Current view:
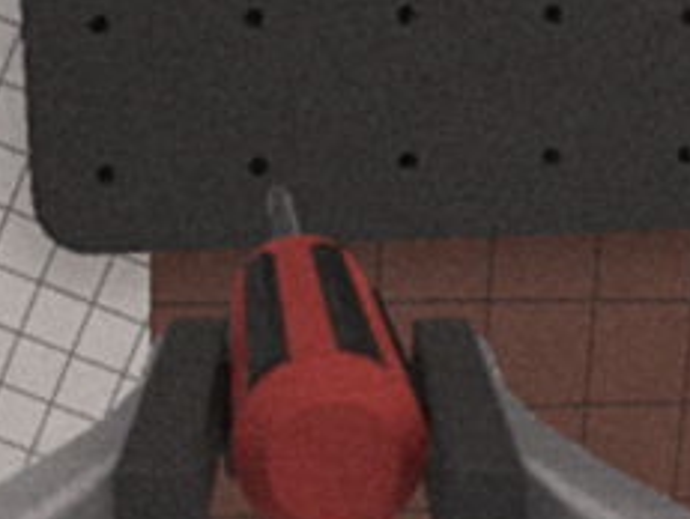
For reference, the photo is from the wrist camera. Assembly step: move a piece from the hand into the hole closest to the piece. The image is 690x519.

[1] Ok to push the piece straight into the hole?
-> No. Tilt the piece's back end 4° right, pivoting on its tip. Move the piece 1.2 mm left and 1.4 mm up in the image. Then push it straight in.
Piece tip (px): (278, 194)
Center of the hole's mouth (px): (258, 166)
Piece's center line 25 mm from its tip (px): (282, 218)
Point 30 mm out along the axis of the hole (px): (273, 190)
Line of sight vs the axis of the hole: 10°
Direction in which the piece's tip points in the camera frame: [-0.06, -0.31, 0.95]
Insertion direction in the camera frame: [-0.14, -0.31, 0.94]
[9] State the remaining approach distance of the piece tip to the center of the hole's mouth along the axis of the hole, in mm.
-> Hard to tell from nearly end-on: roughly 17 to 46 mm. A look from the side would settle it.
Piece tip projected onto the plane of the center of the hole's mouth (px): (264, 173)
